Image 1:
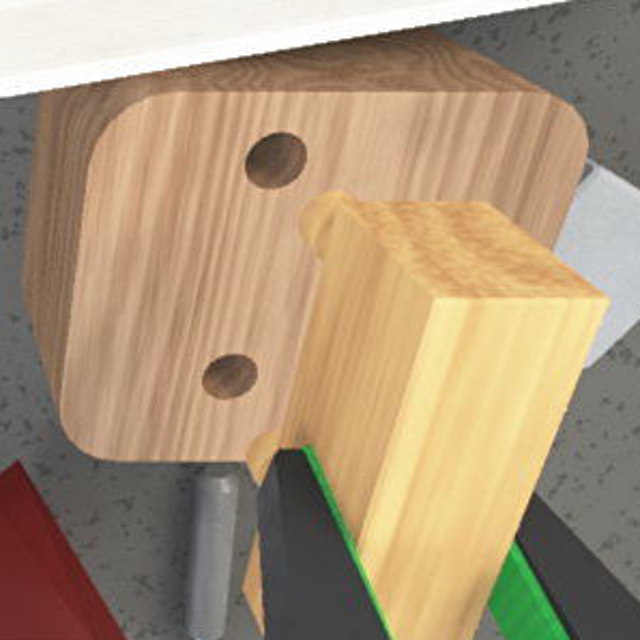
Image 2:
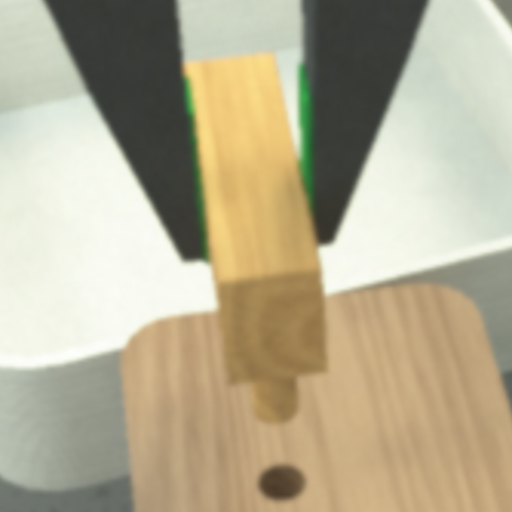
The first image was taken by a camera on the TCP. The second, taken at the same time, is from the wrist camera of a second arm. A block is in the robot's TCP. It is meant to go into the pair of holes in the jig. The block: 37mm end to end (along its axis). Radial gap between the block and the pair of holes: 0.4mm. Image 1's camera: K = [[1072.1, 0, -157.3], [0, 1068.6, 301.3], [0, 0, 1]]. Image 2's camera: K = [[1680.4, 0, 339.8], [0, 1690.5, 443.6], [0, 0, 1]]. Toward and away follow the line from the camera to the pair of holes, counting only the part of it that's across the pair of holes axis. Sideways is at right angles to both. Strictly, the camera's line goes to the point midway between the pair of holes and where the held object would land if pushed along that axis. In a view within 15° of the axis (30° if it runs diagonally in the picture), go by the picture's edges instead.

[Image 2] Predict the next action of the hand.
It's lined up and straight, so guide it straight in.
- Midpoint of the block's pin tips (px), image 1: [297, 340]
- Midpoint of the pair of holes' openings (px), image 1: [251, 275]
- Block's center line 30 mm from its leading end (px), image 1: [406, 494]
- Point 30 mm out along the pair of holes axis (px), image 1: [337, 396]
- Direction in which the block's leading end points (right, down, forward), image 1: [0.00, -0.49, 0.87]
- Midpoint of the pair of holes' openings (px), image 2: [268, 408]
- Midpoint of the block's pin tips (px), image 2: [262, 335]
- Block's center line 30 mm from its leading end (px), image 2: [250, 194]
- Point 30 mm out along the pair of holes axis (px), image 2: [258, 280]
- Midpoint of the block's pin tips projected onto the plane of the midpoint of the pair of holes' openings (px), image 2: [268, 408]
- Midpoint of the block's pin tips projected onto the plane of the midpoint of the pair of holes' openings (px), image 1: [251, 275]
